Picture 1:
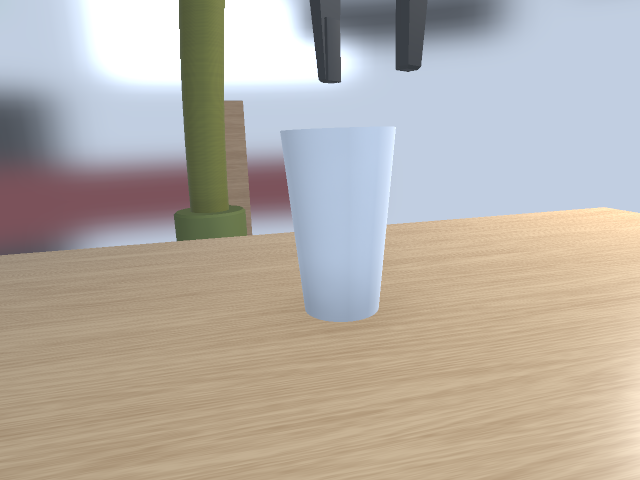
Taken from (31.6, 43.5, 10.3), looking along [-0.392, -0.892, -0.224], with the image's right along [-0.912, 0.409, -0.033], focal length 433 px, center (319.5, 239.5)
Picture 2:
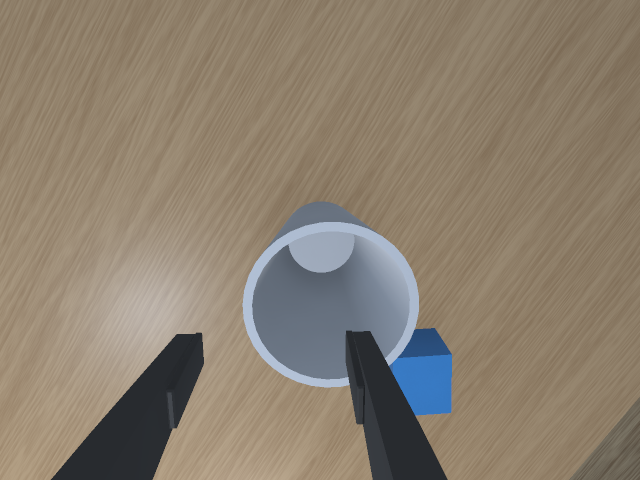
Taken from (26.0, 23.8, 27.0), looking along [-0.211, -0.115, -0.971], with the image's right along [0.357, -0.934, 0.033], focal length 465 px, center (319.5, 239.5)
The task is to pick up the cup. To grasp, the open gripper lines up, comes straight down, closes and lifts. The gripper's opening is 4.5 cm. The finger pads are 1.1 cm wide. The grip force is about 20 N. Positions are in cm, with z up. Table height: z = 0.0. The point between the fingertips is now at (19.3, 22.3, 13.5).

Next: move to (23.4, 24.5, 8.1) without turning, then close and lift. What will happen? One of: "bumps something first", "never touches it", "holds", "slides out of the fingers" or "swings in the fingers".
never touches it
